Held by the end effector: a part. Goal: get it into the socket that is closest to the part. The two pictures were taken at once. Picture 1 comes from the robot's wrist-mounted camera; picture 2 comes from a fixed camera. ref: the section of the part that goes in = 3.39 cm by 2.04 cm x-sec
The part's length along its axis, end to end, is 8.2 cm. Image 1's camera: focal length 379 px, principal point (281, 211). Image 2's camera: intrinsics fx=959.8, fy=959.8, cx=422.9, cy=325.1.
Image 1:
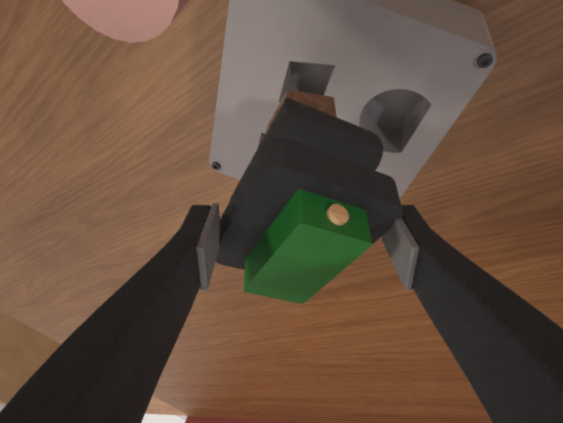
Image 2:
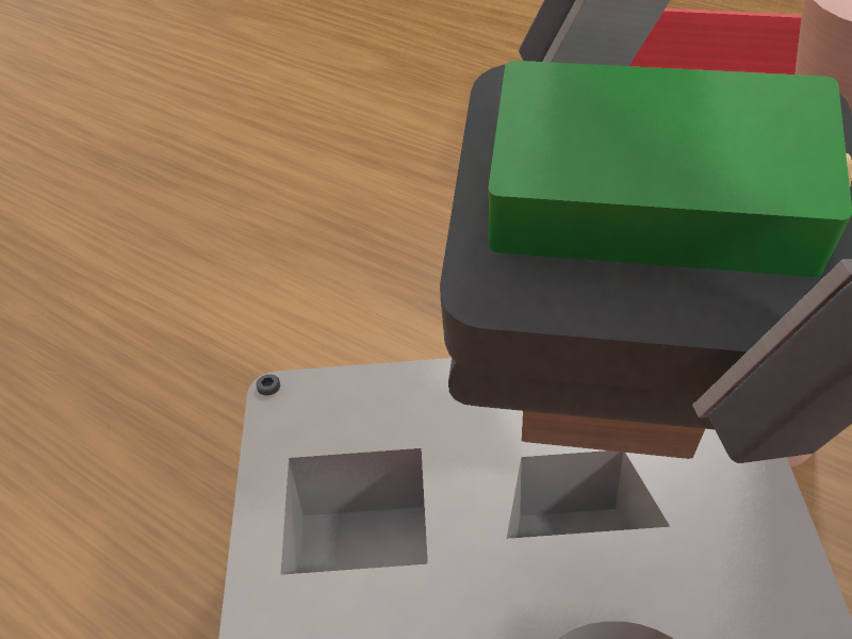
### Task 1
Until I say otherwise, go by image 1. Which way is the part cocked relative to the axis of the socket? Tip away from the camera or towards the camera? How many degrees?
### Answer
0 deg
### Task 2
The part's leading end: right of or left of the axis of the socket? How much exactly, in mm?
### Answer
1.3 mm right
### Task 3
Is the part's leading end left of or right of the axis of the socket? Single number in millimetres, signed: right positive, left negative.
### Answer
1.3
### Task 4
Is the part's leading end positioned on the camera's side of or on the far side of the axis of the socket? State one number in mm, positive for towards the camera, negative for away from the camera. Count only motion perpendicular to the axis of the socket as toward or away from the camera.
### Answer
3.9
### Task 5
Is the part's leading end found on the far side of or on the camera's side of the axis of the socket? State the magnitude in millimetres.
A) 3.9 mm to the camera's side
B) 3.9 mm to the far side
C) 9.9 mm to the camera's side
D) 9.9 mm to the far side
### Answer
A
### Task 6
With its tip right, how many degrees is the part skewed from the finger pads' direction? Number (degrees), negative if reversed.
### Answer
0
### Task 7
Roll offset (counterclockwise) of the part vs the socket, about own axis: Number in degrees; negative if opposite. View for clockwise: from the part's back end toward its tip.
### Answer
-12
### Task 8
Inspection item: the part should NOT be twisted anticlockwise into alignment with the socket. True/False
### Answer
False
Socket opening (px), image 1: (303, 89)
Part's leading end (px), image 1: (295, 116)
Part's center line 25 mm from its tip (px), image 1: (297, 152)
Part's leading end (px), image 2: (607, 407)
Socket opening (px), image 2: (580, 491)
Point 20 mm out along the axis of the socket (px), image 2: (585, 436)
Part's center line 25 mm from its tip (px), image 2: (620, 346)
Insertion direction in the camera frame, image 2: [0.06, 0.72, 0.69]
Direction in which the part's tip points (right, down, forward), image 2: [0.07, 0.52, 0.85]
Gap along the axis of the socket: 30.7 mm
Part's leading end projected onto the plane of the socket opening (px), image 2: (597, 495)
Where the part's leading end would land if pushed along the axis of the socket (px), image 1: (308, 84)
